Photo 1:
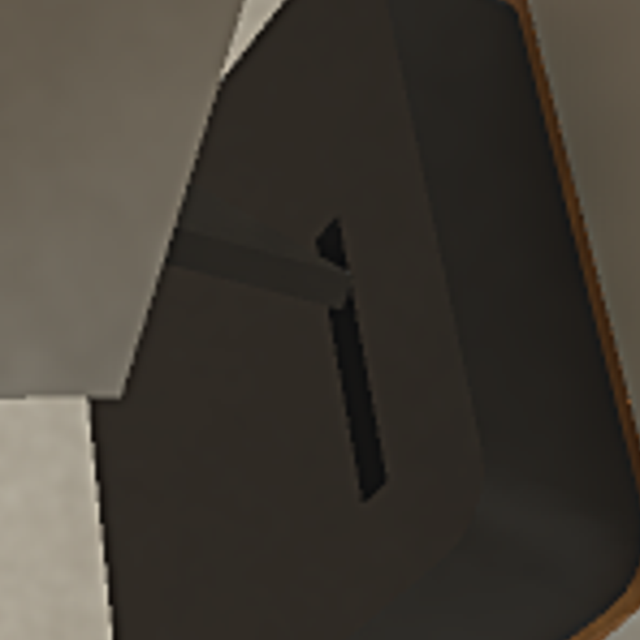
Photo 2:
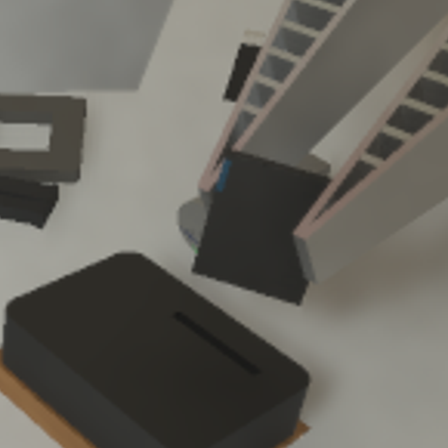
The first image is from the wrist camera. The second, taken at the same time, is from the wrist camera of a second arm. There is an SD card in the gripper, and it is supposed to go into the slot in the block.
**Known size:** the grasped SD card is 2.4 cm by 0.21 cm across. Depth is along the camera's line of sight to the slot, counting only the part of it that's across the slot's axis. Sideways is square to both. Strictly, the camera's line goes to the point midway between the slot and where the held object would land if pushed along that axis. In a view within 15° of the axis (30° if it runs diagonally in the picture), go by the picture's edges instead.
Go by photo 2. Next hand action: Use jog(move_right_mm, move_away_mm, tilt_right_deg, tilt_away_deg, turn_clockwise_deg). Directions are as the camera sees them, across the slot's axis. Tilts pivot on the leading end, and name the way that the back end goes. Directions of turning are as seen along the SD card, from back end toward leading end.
jog(-3.5, -5.1, -4, 5, 33)
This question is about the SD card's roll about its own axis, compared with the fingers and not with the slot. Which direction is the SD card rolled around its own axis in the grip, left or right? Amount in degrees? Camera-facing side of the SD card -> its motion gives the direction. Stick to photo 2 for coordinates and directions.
30.2° right
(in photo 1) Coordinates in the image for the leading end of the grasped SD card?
(257, 238)
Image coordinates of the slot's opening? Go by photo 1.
(349, 355)
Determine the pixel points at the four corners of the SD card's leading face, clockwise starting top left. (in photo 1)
(180, 174), (357, 276), (344, 310), (170, 204)
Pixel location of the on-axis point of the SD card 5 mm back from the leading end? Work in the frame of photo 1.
(193, 220)
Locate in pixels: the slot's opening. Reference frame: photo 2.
(215, 342)
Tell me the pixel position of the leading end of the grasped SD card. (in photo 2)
(245, 286)
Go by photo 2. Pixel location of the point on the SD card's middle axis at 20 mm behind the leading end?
(270, 214)
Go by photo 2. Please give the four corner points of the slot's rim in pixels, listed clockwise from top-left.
(171, 315), (179, 310), (262, 371), (254, 376)
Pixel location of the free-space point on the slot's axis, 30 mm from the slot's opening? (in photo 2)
(241, 228)
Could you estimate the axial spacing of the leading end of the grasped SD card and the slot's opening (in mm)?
12.6
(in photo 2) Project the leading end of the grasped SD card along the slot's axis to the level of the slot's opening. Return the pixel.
(234, 332)
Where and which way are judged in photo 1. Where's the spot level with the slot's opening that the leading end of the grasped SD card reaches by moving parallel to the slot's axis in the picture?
(406, 299)
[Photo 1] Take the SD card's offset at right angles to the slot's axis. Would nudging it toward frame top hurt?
Yes
